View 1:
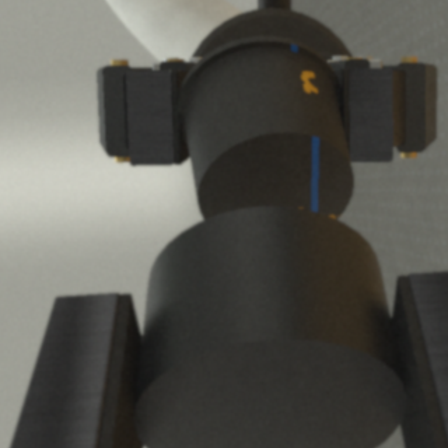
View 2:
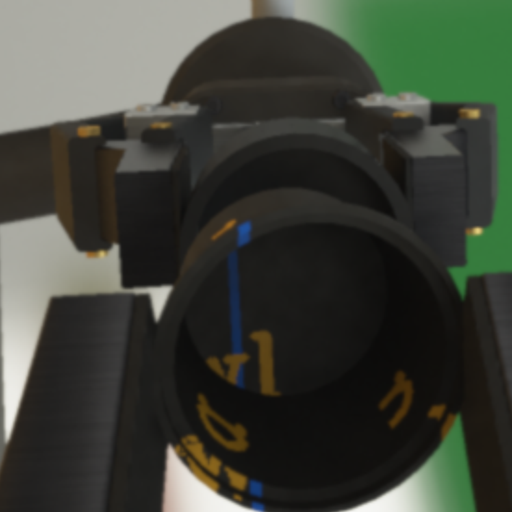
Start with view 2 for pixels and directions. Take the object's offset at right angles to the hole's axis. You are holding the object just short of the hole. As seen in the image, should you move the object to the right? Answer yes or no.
Yes
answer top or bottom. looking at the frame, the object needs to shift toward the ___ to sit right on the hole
top
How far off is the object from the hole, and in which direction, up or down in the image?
0.7 mm down
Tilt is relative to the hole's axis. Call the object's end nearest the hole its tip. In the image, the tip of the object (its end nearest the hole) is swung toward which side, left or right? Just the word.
left
